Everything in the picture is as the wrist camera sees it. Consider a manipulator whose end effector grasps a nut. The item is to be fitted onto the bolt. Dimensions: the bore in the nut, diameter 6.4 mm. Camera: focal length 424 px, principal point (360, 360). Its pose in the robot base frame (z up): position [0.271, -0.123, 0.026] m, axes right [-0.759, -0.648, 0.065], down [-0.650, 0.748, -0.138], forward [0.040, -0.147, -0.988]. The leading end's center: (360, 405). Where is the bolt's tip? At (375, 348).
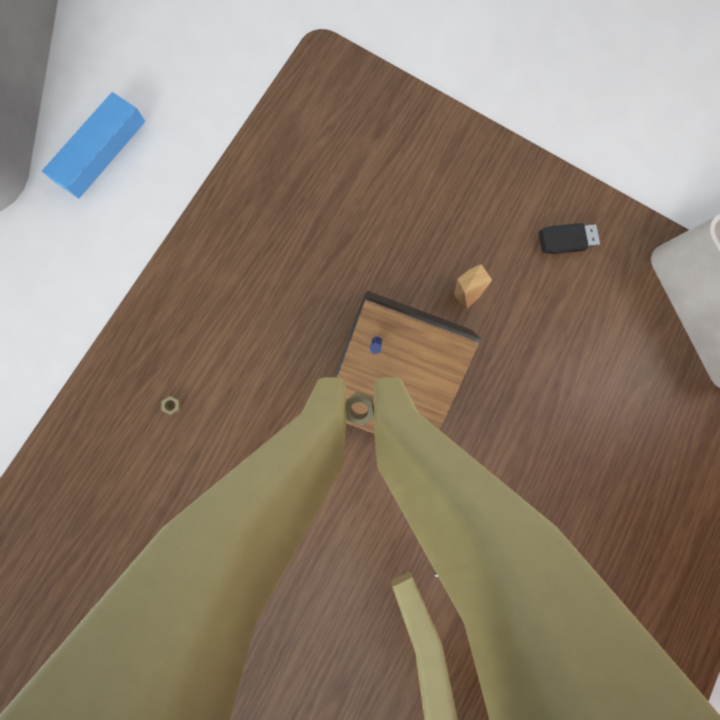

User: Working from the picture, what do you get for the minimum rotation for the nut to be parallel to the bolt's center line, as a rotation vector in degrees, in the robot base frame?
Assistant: [1, -1, 1]

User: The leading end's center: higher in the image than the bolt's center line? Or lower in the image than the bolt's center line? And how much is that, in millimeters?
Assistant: Lower, 3.9 mm

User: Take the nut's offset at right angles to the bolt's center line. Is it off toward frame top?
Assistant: No

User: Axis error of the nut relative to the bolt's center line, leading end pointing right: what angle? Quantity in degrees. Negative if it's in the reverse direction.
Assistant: +2

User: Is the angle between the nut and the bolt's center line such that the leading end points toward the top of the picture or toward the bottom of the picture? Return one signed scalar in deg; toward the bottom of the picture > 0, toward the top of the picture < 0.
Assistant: 0

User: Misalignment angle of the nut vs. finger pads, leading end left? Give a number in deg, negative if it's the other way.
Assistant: -6

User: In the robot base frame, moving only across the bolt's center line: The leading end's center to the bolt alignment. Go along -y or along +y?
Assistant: -y

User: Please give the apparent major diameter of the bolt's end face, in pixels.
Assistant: 11 px

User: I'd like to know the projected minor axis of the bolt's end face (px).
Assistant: 11 px

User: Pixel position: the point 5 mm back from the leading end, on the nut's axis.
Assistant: (358, 410)

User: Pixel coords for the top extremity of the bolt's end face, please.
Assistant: (375, 343)

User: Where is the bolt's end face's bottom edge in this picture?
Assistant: (375, 354)

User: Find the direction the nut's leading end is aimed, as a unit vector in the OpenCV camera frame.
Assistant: [0.11, -0.25, 0.96]

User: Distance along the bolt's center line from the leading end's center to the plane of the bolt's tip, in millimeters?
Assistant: Hard to tell when looking along the axis: about 57 to 80 mm. A look from the side would settle it.

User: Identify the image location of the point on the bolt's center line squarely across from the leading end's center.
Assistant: (366, 395)

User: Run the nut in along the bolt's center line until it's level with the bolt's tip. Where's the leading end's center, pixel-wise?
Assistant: (371, 355)
